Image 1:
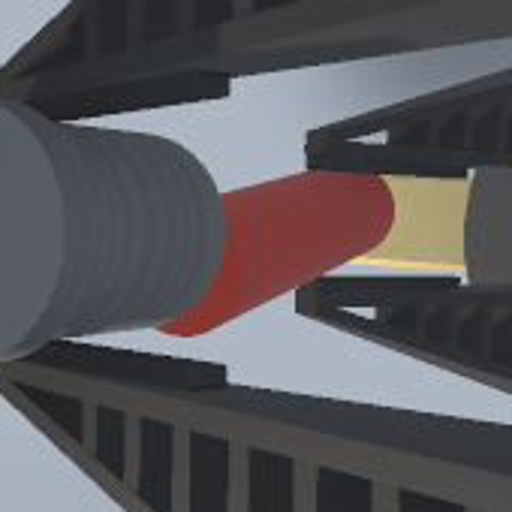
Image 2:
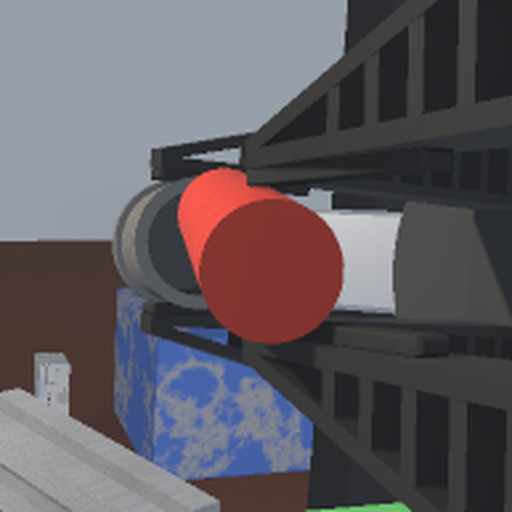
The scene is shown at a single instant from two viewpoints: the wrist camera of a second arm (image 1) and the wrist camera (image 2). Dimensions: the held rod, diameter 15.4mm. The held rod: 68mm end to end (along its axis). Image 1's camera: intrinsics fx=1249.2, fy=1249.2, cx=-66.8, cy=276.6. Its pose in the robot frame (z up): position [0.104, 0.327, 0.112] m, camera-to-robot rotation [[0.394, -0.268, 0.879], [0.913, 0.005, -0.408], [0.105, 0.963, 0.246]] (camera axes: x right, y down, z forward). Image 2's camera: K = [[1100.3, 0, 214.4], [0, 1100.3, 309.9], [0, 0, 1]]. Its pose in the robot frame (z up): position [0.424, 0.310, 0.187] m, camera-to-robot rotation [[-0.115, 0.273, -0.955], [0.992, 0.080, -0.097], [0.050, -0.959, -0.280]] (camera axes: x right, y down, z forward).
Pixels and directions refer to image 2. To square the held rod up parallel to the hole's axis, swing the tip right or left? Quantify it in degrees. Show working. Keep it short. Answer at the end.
Tip at x=224, y=215
50 mm back along its center line: x=254, y=251
If it were straight, that would be at x=292, y=202
The difference has a component of 36.5 px left
At about 8.03 px/mm, that's 36.5 / 8.03 = 4.5 mm
Its tail end leans asin(4.5 / 50) = 5° that way, so its tip points right
=> left, 5°

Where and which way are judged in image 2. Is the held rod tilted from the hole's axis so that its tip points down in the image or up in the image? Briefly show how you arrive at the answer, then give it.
Tip at x=224, y=215
50 mm back along its center line: x=254, y=251
If it were straight, that would be at x=292, y=202
The difference has a component of 48.4 px down in the image
At about 8.22 px/mm, that's 48.4 / 8.22 = 5.9 mm
Its tail end leans asin(5.9 / 50) = 7° that way, so its tip points up in the image
=> up

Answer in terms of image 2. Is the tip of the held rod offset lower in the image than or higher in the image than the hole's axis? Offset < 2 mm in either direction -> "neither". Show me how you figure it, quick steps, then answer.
Tip at x=224, y=215, hole at x=200, y=243
Gap along the axis ≈ 5.1 mm
Pushed straight in, it lands at x=219, y=216
Its miss has a component of 27.0 px up in the image
Scale that way ≈ 5.86 px/mm
Offset = 27.0 / 5.86 = 4.6 mm
=> higher

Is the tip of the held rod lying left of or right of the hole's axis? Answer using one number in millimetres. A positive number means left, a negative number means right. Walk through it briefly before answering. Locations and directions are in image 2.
Tip at x=224, y=215, hole at x=200, y=243
Gap along the axis ≈ 5.1 mm
Pushed straight in, it lands at x=219, y=216
Its miss has a component of 19.0 px right
Scale that way ≈ 5.78 px/mm
Offset = 19.0 / 5.78 = 3.3 mm
=> -3.3

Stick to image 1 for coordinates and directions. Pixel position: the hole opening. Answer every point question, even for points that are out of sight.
x=135, y=231

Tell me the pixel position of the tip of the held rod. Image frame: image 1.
x=179, y=272

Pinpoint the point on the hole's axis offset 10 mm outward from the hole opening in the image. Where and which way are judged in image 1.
x=176, y=231

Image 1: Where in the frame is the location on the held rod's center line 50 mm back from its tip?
x=310, y=222

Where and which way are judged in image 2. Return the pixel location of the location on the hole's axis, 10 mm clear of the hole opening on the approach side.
x=209, y=242

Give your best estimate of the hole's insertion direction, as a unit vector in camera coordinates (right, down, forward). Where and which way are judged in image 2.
[-0.16, -0.06, 0.99]

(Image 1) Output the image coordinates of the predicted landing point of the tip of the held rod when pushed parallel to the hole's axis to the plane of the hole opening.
x=158, y=273

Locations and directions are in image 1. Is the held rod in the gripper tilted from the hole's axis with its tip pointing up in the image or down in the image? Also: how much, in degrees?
down, 7°

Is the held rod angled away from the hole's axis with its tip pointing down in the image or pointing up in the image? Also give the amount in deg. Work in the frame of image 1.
down, 7°
